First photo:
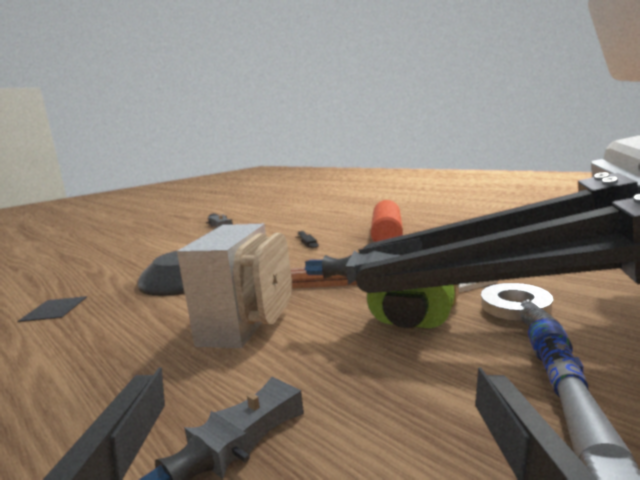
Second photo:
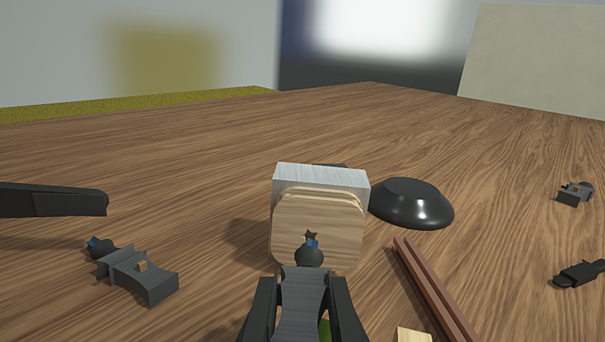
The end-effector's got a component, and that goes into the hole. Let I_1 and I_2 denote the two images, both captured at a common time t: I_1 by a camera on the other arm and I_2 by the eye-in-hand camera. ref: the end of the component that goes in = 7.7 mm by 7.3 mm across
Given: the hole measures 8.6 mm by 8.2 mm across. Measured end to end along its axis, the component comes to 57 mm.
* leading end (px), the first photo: [306, 266]
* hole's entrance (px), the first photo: [275, 280]
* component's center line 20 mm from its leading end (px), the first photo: [347, 267]
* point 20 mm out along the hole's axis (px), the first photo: [314, 280]
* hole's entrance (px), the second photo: [309, 236]
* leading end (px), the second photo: [310, 244]
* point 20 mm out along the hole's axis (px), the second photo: [308, 262]
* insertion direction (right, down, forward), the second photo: [0.05, -0.37, 0.93]
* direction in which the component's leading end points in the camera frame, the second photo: [0.10, -0.37, 0.93]
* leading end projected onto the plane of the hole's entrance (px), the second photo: [311, 224]
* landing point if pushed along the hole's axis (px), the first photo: [273, 267]
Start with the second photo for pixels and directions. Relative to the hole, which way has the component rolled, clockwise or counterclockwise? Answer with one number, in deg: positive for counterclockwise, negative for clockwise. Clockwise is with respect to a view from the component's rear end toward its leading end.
5
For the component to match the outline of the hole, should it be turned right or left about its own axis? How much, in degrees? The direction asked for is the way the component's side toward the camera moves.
right, 5°
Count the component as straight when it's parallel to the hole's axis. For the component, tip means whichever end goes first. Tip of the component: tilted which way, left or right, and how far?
3° to the right
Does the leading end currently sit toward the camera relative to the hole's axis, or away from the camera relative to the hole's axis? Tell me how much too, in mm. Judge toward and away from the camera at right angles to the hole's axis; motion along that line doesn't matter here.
toward, 6.9 mm
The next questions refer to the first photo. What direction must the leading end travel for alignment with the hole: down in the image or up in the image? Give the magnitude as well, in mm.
down, 6.6 mm
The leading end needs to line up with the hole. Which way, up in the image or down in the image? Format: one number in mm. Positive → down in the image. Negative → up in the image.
6.6
